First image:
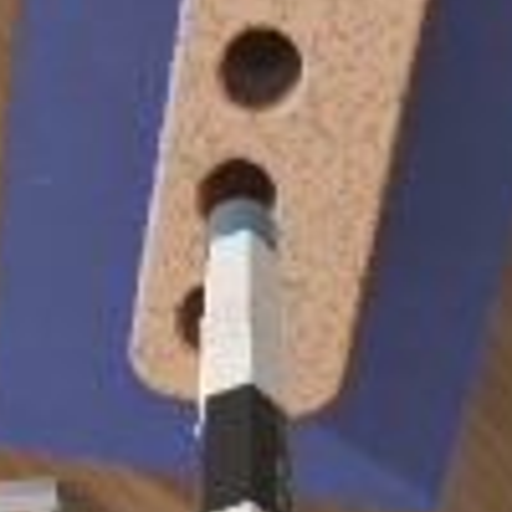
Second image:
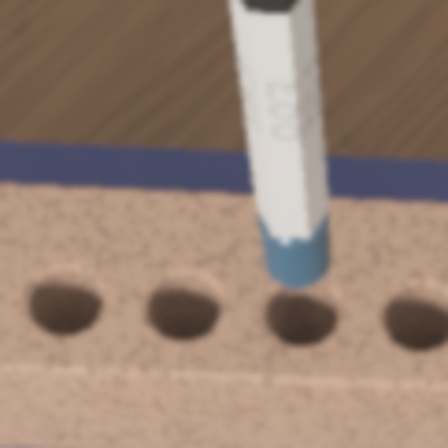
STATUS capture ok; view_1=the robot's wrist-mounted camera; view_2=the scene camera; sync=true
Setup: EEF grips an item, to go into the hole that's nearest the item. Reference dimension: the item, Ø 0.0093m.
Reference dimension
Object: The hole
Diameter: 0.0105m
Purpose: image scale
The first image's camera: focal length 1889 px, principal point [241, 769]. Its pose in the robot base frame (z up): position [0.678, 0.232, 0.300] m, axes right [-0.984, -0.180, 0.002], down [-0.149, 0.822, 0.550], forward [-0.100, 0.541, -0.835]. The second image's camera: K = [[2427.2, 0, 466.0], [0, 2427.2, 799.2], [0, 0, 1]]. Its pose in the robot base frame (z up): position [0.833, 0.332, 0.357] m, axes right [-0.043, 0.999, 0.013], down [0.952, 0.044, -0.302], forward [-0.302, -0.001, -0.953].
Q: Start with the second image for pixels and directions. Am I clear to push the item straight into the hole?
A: Yes. It's lined up and straight, so guide it straight in.
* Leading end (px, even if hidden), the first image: [241, 232]
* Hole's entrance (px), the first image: [238, 200]
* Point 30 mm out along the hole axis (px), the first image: [238, 276]
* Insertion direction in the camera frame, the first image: [0.00, -0.55, 0.84]
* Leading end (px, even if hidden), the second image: [298, 261]
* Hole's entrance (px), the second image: [302, 310]
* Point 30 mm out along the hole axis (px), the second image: [290, 196]
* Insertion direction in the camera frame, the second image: [-0.01, 0.30, 0.95]
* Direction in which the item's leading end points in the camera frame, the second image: [-0.01, 0.30, 0.95]
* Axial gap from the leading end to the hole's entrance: 12.8 mm
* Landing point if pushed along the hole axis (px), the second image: [303, 308]
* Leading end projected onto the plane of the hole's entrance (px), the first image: [241, 202]
